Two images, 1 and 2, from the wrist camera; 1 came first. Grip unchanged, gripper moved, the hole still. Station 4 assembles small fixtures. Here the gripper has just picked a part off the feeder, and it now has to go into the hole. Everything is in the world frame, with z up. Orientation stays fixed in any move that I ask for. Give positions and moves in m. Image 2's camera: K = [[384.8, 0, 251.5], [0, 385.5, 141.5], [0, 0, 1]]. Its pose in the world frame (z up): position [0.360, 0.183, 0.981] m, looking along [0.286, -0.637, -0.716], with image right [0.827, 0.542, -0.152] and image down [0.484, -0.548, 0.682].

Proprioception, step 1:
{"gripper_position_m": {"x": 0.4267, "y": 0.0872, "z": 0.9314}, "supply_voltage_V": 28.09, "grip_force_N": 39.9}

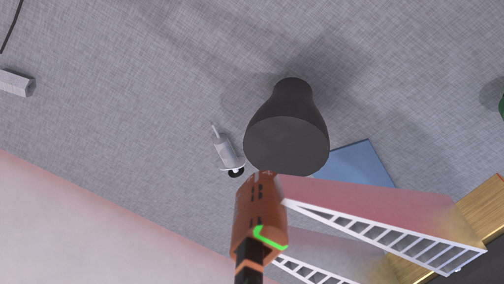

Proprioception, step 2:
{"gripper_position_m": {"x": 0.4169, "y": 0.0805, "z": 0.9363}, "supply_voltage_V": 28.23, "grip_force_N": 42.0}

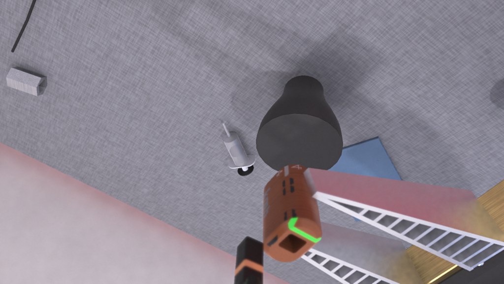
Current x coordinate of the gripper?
0.4169
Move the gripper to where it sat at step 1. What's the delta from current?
{"x": 0.0098, "y": 0.0067, "z": -0.0049}
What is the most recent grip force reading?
42.0 N
